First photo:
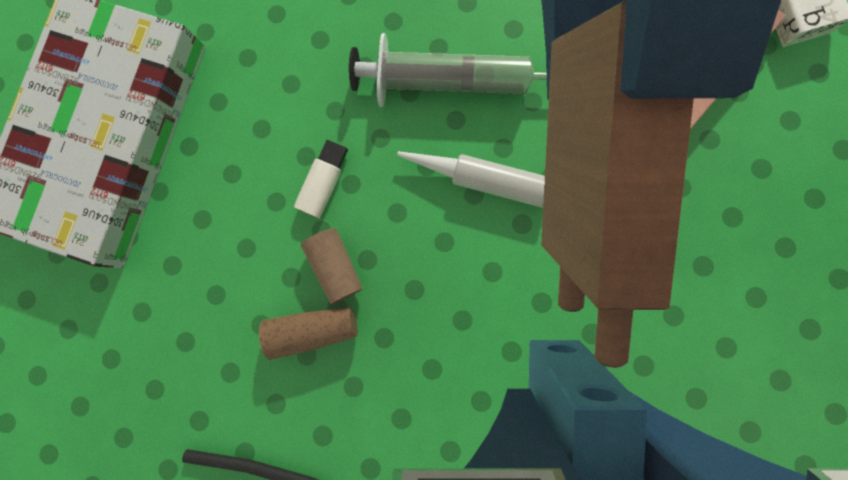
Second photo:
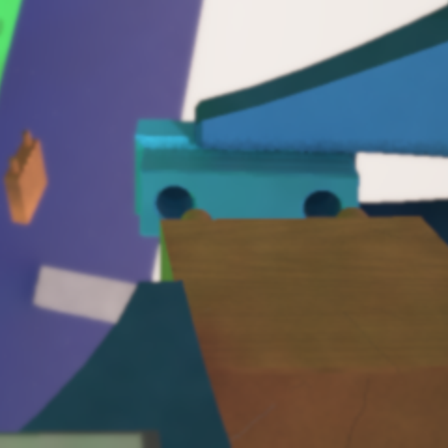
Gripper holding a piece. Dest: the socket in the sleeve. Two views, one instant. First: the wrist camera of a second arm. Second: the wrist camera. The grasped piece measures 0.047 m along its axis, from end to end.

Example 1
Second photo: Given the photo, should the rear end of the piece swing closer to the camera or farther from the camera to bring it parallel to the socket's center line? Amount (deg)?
closer, 1°
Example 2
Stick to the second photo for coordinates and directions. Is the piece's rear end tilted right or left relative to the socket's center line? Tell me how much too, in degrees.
right, 7°
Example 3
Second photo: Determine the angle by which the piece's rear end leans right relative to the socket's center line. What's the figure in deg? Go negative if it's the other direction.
7
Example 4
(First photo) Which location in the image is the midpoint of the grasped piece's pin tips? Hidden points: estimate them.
(588, 332)
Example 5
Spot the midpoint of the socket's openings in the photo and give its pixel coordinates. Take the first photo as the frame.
(578, 367)
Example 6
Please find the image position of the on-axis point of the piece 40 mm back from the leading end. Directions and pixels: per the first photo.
(607, 76)
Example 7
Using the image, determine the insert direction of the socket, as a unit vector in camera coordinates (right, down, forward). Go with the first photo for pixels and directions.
[0.00, 0.99, 0.12]
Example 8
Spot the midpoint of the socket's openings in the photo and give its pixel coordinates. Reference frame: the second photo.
(248, 207)
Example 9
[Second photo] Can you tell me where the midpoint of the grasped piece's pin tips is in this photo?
(273, 222)
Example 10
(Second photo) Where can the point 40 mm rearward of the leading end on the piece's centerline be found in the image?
(353, 375)
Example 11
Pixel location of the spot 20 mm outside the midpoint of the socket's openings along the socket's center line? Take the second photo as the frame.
(256, 263)
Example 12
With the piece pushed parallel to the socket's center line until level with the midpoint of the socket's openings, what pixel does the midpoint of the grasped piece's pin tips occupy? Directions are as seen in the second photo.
(269, 204)
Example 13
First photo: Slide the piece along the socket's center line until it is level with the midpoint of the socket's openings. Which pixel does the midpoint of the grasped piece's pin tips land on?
(586, 373)
